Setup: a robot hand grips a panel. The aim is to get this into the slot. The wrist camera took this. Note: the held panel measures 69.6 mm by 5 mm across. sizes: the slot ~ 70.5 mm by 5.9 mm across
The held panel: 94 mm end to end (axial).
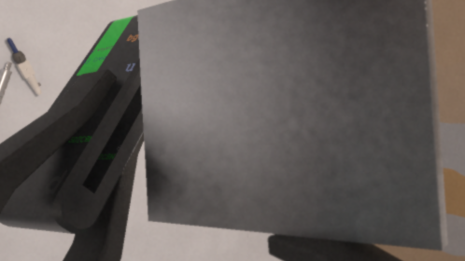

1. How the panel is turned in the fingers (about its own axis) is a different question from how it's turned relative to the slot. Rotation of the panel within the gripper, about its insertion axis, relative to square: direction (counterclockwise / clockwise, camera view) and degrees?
clockwise, 2°
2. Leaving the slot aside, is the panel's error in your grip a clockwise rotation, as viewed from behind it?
Yes
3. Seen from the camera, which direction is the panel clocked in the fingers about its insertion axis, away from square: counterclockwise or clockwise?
clockwise
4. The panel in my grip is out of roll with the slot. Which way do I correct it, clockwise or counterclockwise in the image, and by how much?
Clockwise, by 39°.
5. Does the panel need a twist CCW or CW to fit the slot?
It needs a 39° twist CW.
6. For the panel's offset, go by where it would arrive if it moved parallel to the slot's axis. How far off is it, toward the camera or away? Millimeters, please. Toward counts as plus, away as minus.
+10.9 mm
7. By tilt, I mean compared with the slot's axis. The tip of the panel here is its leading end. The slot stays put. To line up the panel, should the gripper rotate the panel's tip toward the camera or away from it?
Rotate the tip 4° toward the camera.
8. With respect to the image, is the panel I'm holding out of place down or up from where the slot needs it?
down
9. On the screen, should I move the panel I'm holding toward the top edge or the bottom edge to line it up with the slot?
top
